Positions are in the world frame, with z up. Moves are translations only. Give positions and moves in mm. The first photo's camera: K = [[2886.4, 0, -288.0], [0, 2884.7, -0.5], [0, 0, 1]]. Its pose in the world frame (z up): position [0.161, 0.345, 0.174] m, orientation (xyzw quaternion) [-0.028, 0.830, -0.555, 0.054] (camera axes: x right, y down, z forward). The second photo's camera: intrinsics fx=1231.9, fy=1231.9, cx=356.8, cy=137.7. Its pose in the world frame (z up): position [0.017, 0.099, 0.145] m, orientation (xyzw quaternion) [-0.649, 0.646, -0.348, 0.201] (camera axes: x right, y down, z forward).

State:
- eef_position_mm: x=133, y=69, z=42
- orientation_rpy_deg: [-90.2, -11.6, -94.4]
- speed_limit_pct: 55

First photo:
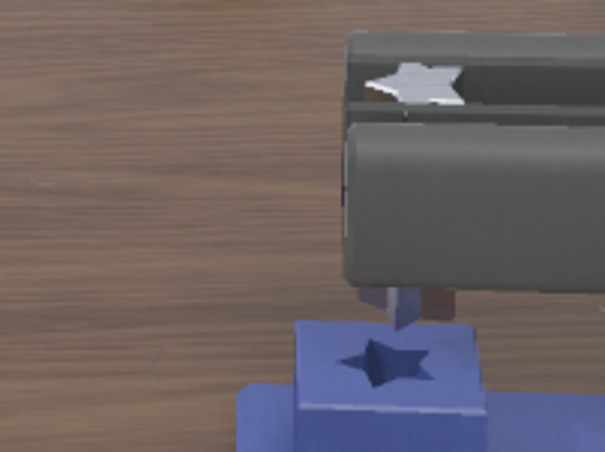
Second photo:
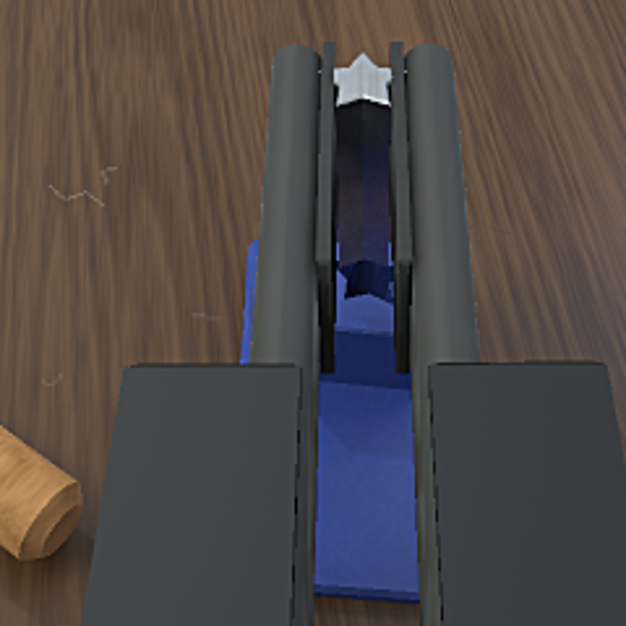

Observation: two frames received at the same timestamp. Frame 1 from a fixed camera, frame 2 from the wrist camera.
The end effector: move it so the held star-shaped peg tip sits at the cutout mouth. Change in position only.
x=2, y=-2, z=-9
